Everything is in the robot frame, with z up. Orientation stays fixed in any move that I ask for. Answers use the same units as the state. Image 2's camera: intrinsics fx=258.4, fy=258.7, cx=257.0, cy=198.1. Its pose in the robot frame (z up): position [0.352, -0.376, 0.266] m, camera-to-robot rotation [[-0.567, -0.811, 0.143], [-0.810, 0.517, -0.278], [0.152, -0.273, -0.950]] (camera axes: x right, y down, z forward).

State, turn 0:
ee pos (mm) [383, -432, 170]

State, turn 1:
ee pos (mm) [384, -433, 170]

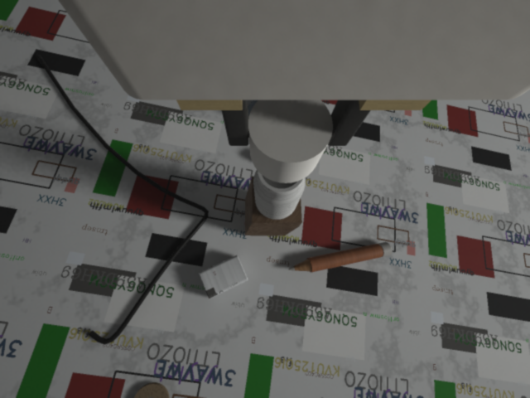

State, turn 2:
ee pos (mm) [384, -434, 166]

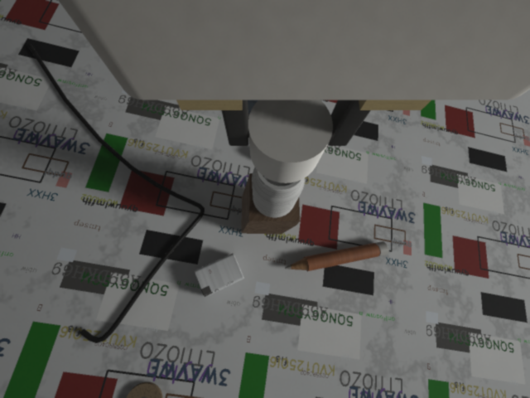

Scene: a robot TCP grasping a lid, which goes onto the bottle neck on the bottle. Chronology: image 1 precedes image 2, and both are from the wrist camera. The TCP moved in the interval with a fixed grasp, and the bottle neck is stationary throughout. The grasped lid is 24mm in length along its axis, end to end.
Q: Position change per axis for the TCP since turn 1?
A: [0, -1, -4]
